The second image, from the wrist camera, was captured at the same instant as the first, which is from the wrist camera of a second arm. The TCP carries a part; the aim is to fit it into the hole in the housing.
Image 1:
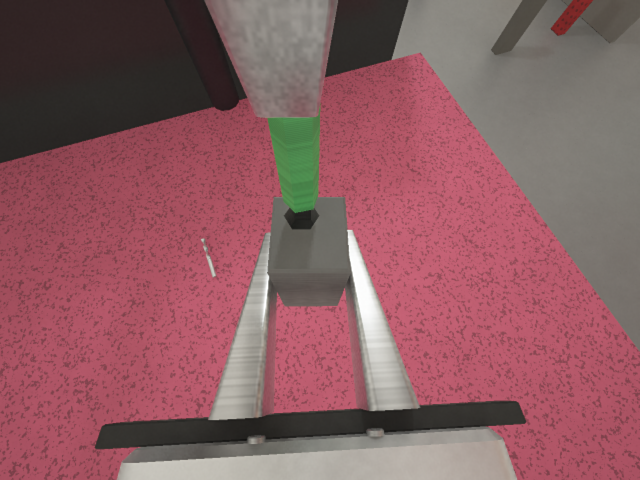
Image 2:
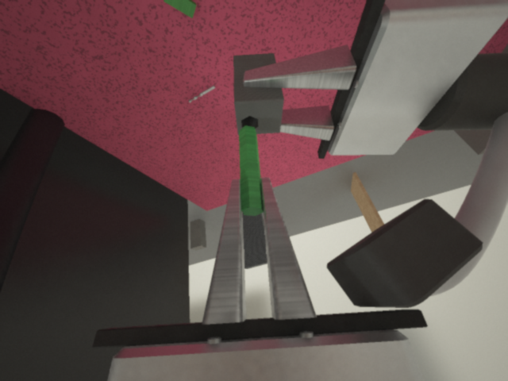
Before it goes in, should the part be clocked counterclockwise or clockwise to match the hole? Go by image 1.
clockwise

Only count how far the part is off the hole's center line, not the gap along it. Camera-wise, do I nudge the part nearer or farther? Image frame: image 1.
nearer
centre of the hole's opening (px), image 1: (301,215)
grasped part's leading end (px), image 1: (301,198)
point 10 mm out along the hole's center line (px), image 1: (300,201)
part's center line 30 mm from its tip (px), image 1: (295,131)
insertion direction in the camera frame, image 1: [-0.01, 0.46, 0.89]
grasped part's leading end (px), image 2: (247,132)
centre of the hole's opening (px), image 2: (249,123)
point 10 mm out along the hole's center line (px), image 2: (250,133)
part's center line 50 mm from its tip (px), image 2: (251,194)
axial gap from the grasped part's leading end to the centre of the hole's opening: 8.7 mm
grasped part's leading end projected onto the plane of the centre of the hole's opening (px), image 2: (247,123)
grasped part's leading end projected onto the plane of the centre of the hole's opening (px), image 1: (302,211)
